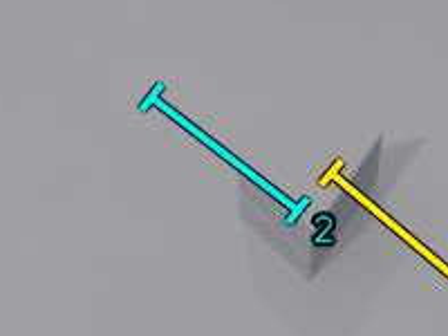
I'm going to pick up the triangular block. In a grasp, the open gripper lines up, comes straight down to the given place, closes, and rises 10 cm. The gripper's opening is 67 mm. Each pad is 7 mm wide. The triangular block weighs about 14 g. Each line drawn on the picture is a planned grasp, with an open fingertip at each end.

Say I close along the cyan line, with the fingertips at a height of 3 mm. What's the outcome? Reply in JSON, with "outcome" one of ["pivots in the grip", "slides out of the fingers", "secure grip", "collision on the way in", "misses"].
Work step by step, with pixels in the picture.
Open fingertips: [151, 97] and [297, 210]
Way in: a finger hits the triangular block at [309, 188].
Answer: {"outcome": "collision on the way in"}
